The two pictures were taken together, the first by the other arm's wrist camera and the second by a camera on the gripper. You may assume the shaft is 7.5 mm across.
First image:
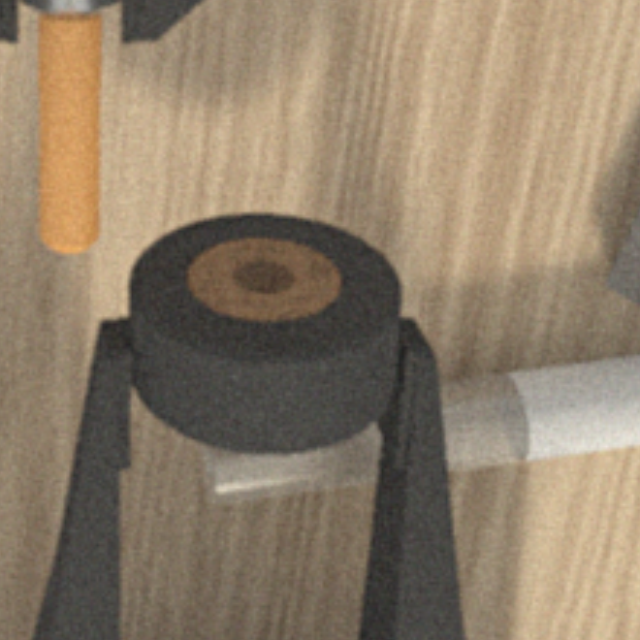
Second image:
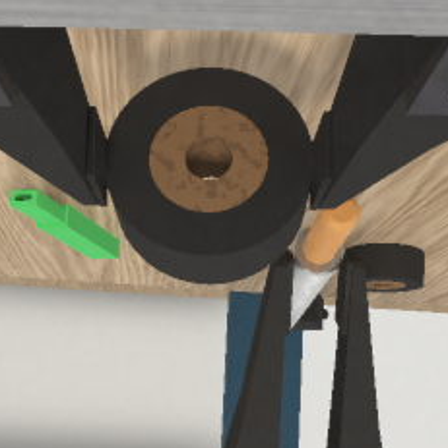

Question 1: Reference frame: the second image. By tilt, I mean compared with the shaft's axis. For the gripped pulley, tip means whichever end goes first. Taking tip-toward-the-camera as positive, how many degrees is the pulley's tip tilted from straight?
7 degrees
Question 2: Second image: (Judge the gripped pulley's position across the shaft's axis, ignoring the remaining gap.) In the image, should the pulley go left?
No
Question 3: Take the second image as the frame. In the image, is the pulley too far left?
Yes
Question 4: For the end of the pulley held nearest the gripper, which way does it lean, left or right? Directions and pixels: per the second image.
left
